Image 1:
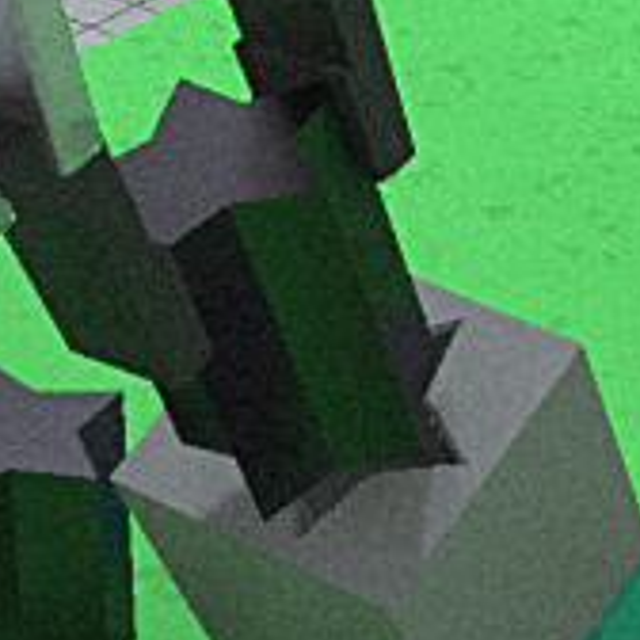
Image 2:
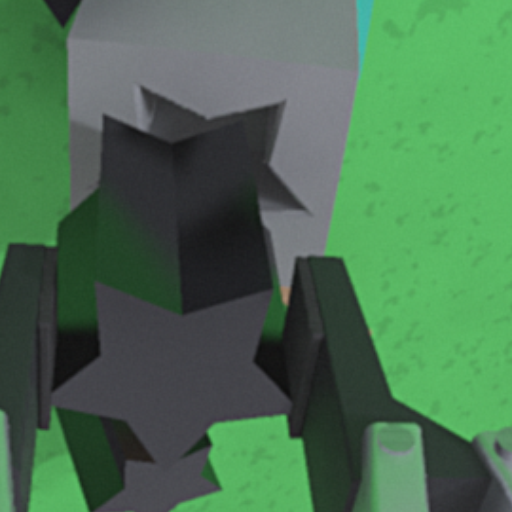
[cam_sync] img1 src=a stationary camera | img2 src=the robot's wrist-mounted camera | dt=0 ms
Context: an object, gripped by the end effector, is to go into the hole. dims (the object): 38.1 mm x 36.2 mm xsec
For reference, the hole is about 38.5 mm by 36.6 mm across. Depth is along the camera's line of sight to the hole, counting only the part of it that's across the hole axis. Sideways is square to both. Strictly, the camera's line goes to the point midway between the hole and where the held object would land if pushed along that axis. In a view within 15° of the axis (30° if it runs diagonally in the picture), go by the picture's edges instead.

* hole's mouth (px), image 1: x=344, y=411
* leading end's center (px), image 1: x=318, y=420
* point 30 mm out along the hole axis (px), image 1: x=281, y=280
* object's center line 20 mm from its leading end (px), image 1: x=273, y=311
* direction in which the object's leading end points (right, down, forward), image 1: [0.24, 0.68, 0.70]
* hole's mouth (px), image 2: x=202, y=173
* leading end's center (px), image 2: x=167, y=197
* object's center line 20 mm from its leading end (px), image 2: x=170, y=265
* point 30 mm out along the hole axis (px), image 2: x=182, y=291
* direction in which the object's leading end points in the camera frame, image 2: [0.06, -0.60, 0.80]
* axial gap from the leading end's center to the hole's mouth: 6.1 mm
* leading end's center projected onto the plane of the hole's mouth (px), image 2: x=171, y=176
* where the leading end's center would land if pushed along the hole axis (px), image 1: x=330, y=444
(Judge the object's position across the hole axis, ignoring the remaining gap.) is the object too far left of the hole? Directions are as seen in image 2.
yes
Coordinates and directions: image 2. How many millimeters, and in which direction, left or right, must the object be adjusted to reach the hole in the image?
5.4 mm, right
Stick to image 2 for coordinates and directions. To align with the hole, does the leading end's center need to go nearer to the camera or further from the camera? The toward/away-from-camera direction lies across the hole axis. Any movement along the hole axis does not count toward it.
nearer
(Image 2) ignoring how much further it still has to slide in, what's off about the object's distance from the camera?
it's too far
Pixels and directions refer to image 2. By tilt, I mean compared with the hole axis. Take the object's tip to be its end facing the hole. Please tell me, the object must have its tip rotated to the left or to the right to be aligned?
To the right.
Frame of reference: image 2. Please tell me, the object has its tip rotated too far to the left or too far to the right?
Too far to the left.
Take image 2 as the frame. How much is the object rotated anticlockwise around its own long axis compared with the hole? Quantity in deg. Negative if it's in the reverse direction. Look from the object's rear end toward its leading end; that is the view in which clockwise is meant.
-1
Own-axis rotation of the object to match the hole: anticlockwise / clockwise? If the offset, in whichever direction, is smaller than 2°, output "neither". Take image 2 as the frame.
neither
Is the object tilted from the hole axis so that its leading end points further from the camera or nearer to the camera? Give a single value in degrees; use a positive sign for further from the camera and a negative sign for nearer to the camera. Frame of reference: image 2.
8
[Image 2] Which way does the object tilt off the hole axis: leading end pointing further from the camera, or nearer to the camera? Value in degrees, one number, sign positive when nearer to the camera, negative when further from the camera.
-8
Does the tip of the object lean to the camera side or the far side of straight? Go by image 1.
It leans to the camera side, by 11°.
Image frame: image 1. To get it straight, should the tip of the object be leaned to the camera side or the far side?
Lean it 11° to the far side.
